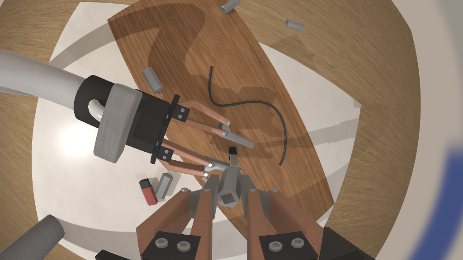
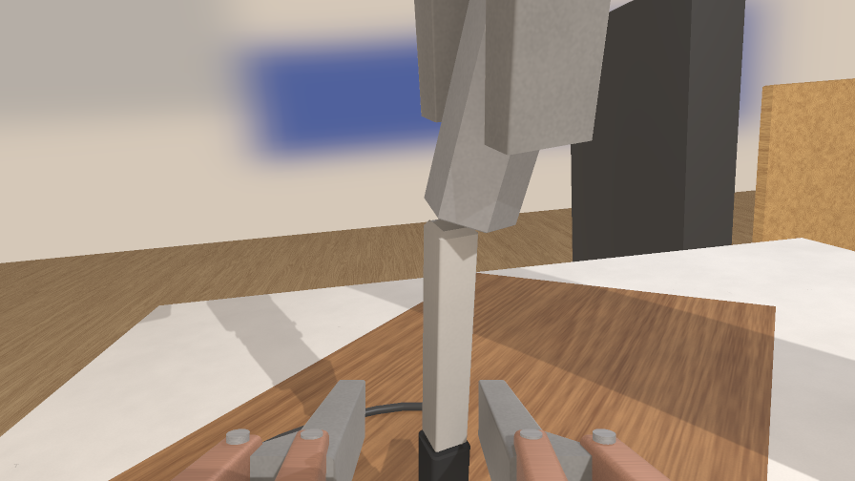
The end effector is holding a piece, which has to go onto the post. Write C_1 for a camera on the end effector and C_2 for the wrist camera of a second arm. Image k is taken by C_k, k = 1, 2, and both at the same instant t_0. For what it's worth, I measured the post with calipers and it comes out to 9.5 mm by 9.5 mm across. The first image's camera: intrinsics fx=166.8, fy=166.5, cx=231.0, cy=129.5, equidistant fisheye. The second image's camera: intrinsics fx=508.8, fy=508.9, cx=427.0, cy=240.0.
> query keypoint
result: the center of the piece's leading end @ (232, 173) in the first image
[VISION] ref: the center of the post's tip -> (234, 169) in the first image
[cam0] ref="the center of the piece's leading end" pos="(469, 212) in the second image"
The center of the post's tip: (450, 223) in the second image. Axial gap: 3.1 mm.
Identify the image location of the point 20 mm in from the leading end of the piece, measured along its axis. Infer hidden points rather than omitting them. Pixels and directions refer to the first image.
(230, 183)

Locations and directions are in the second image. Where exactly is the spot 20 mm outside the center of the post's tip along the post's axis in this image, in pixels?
(453, 134)

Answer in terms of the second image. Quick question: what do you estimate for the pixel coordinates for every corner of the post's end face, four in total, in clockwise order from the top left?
(427, 219), (458, 215), (474, 227), (442, 232)

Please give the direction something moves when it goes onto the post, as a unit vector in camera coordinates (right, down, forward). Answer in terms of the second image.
[-0.01, 0.91, 0.41]

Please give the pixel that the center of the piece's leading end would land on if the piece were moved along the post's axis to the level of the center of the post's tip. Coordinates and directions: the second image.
(468, 225)

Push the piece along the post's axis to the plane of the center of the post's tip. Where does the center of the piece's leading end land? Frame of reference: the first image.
(232, 172)

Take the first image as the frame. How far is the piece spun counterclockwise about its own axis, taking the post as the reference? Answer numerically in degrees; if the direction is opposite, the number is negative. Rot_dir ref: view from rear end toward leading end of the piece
+23

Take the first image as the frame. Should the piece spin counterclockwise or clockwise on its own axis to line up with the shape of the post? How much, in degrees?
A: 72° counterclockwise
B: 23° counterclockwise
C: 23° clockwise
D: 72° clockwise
C

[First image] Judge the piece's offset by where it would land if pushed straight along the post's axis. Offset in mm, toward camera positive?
-3 mm

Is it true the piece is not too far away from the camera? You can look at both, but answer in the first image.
No

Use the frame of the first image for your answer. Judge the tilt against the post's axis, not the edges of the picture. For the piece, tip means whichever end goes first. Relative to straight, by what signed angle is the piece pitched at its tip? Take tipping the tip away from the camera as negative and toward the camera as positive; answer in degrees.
+10°

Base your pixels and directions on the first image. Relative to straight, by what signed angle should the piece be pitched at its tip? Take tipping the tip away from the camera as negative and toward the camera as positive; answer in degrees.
-10°
